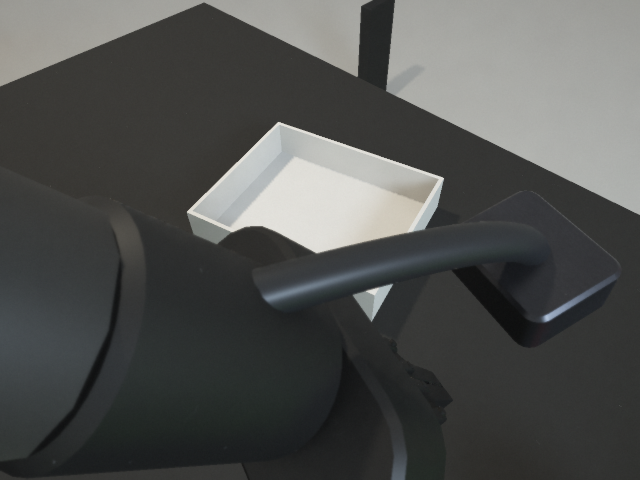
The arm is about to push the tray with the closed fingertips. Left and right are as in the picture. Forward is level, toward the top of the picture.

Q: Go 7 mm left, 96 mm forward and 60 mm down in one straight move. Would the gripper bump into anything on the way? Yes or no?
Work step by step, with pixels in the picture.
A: Path of the gripper's tip: (432, 393) to (394, 309)
Height above the table: 113 mm to 53 mm
Nothing is in the way.
Answer: No
